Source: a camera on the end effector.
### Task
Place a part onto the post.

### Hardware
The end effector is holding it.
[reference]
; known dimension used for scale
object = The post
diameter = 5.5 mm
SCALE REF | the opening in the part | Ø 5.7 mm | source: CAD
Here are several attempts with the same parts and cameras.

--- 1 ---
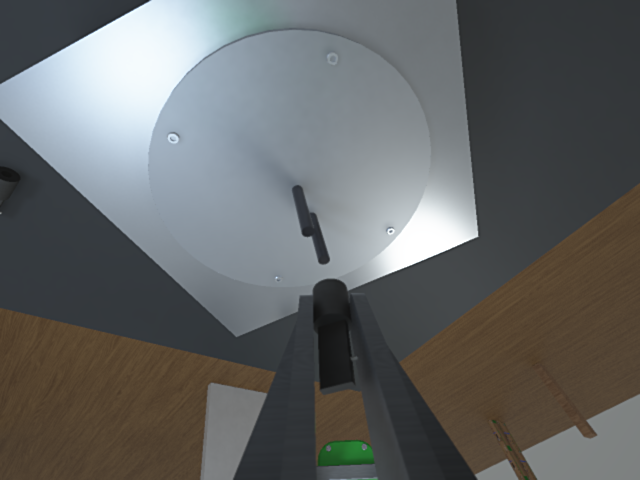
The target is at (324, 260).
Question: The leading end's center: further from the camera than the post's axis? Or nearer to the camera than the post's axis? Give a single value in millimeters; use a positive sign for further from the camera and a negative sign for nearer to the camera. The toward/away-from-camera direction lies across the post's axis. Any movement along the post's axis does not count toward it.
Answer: 5.6
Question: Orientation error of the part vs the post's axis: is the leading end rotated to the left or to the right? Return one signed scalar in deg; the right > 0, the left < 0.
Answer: 8
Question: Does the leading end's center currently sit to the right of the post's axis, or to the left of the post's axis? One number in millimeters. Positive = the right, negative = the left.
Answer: -1.2
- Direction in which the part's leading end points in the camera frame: [-0.03, -0.60, 0.80]

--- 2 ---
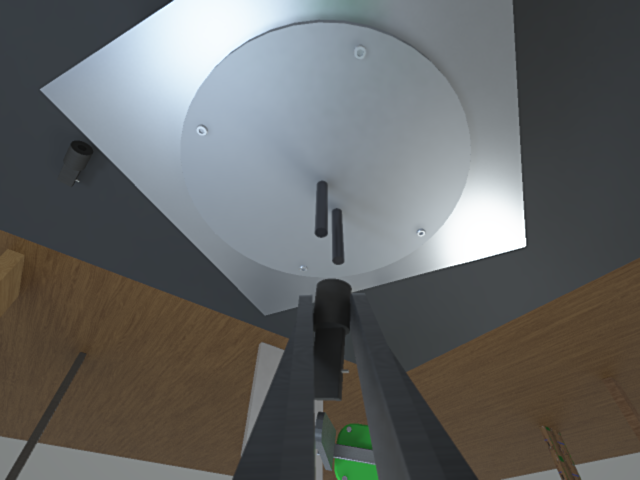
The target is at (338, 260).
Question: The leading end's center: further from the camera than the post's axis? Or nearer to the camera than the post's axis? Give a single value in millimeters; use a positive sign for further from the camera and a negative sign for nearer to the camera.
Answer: 2.9
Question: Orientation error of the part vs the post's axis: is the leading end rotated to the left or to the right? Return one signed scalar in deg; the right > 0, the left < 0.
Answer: 5
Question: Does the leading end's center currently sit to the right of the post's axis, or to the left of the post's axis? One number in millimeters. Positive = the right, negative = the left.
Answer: -2.1
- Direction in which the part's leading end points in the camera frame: [0.10, -0.80, 0.59]

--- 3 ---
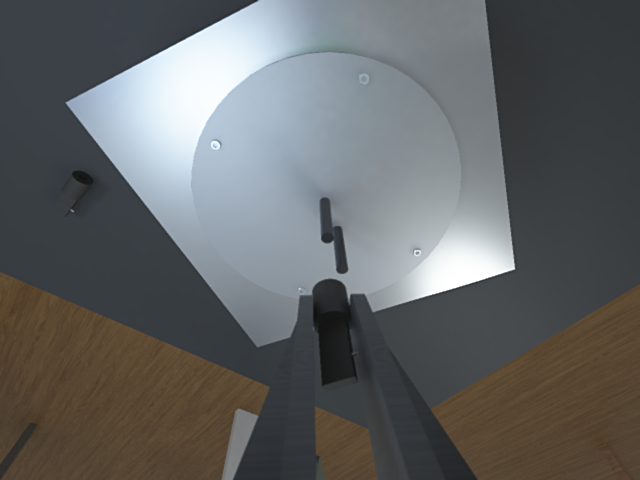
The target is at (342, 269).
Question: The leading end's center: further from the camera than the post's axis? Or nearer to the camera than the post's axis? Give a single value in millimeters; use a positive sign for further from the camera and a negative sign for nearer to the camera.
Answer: 2.6
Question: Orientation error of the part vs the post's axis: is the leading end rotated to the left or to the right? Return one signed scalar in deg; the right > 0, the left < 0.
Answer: -2
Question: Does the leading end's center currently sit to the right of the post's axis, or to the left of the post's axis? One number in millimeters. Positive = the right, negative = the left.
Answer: -6.6
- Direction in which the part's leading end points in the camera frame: [-0.06, -0.55, 0.83]

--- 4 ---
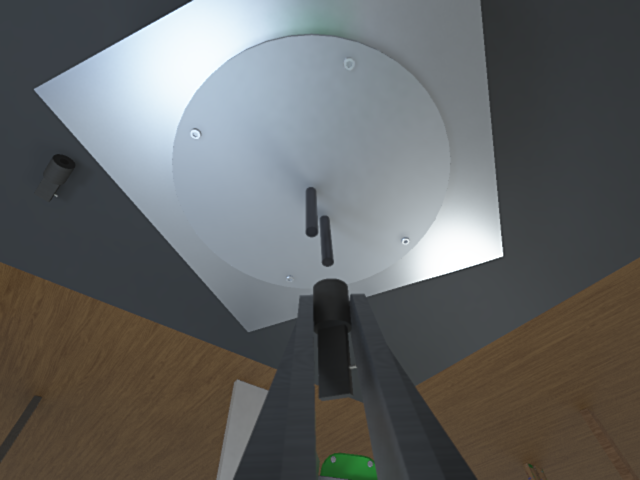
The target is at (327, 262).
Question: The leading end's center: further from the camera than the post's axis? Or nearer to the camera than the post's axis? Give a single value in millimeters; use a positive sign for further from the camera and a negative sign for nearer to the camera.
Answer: 3.3
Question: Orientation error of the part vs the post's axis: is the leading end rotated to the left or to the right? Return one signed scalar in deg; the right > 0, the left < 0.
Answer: 1
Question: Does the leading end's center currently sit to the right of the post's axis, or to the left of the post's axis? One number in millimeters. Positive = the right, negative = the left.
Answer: 0.2
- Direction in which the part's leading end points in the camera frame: [-0.02, -0.75, 0.66]

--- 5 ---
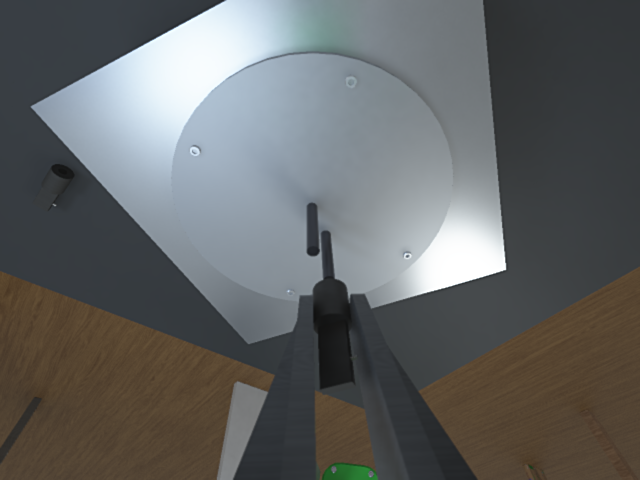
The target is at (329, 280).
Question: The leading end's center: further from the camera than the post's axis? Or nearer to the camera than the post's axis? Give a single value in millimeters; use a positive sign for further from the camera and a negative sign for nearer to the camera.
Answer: 0.0
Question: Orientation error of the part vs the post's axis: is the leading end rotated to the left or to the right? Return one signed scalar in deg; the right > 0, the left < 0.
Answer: 0
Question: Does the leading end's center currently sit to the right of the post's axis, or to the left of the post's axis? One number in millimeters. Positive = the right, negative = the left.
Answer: 0.0
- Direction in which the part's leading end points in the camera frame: [-0.03, -0.60, 0.80]

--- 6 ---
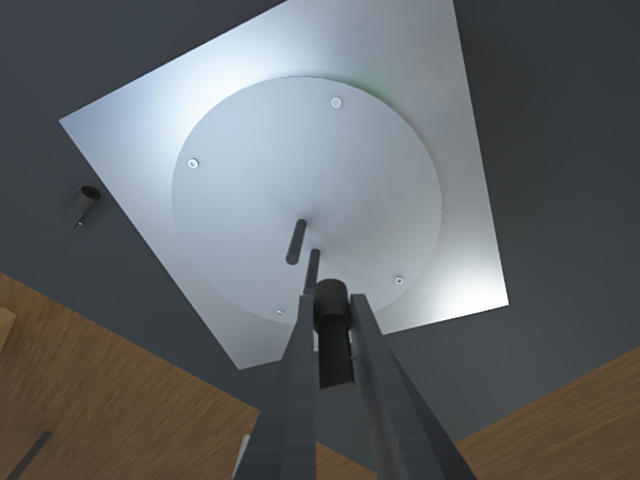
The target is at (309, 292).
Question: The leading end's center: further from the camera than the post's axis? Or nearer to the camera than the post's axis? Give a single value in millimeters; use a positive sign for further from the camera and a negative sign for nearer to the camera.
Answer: -3.6
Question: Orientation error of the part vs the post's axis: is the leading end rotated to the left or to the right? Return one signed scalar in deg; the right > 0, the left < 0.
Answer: -6
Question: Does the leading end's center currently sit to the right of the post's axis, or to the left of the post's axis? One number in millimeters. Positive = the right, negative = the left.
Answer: 8.7
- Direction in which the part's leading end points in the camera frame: [-0.03, -0.60, 0.80]

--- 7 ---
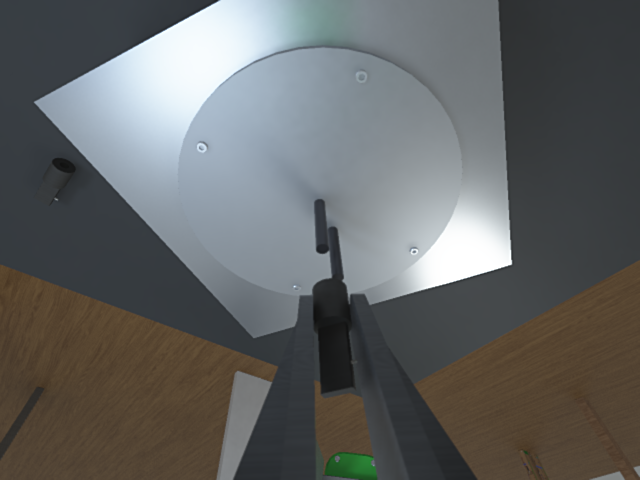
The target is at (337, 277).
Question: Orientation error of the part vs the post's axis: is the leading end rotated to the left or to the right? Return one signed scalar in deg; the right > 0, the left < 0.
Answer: 0
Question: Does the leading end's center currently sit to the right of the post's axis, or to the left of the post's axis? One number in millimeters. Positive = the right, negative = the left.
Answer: -4.0
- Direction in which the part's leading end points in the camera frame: [-0.05, -0.67, 0.74]

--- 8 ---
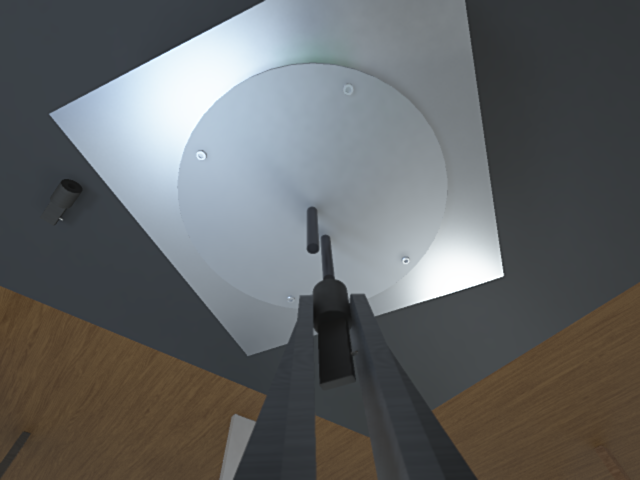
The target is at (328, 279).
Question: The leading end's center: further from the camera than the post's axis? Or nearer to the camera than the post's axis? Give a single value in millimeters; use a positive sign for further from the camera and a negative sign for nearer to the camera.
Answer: 0.0
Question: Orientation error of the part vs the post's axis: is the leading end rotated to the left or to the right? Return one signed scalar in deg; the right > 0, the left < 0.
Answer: 0
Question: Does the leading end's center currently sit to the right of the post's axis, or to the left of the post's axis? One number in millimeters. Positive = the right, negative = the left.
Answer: 0.0
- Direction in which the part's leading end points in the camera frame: [-0.03, -0.53, 0.85]
